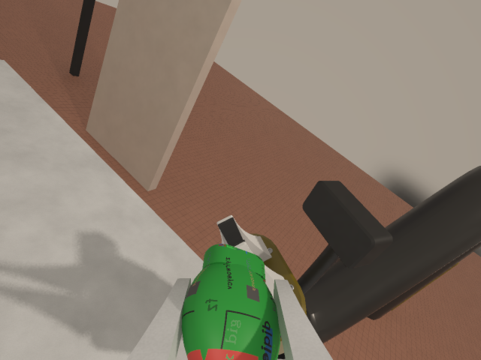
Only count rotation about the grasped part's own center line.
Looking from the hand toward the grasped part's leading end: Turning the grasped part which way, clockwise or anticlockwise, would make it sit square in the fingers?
Anticlockwise
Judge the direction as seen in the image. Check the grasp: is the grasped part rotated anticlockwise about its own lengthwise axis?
No
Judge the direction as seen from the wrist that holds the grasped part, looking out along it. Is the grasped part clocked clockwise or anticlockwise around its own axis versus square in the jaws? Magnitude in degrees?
Clockwise, 27 degrees
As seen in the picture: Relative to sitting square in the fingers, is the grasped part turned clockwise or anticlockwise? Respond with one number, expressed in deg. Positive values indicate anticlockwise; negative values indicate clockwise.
-27
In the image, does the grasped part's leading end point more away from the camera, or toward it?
Away
